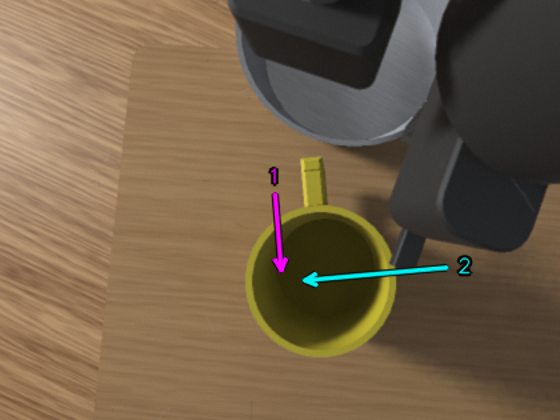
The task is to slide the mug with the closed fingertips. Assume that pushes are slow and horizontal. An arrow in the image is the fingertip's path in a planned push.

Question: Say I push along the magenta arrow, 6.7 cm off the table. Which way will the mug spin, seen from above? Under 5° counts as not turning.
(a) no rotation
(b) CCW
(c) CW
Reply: b
